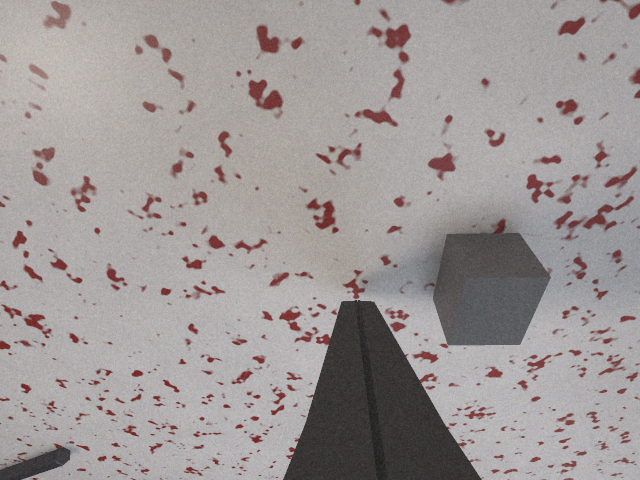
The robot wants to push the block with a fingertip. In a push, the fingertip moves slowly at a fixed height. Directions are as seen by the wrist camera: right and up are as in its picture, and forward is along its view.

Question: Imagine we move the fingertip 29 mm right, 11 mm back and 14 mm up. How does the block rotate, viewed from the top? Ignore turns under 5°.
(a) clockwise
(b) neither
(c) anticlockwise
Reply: a

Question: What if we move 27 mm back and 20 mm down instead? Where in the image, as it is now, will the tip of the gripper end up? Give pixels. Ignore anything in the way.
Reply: (367, 411)
